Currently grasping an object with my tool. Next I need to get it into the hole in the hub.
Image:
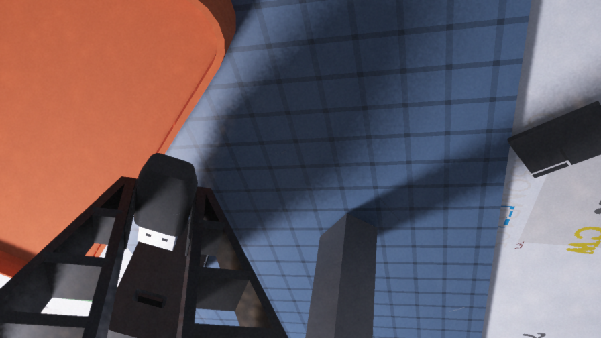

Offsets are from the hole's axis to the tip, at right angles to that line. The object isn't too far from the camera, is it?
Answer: Yes, it is.
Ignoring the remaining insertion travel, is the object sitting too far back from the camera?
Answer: Yes.
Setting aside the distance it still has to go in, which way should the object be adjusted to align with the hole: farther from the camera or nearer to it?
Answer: Nearer
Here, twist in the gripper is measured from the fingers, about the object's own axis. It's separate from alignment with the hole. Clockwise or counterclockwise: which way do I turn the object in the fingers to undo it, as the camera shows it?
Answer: counterclockwise
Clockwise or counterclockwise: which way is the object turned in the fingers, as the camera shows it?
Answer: clockwise
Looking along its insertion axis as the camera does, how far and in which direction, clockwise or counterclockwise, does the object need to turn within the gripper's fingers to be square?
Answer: It needs to turn 11° counterclockwise in the fingers.
